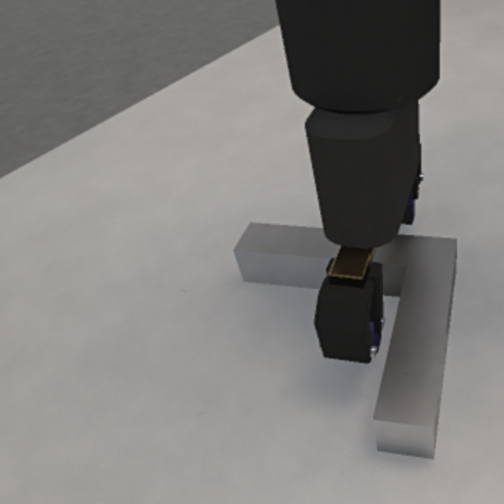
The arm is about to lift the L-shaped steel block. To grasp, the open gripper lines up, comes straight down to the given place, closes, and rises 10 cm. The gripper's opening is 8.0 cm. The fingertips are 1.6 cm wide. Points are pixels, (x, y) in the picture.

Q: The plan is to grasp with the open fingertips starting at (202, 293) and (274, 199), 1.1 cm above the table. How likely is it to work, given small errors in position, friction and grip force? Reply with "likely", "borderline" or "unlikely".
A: unlikely
